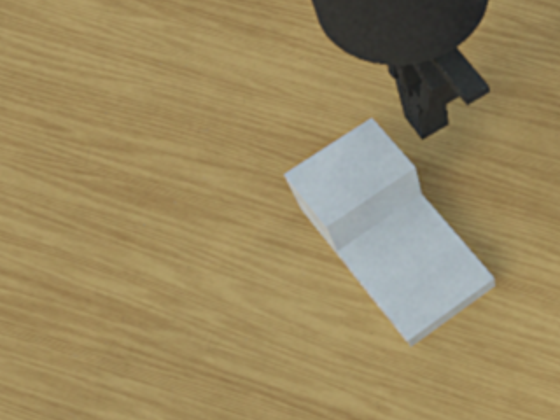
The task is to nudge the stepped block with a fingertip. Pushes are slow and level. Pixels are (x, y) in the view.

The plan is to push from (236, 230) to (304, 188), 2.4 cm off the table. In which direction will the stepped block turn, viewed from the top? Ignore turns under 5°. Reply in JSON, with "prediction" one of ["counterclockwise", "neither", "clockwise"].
{"prediction": "clockwise"}
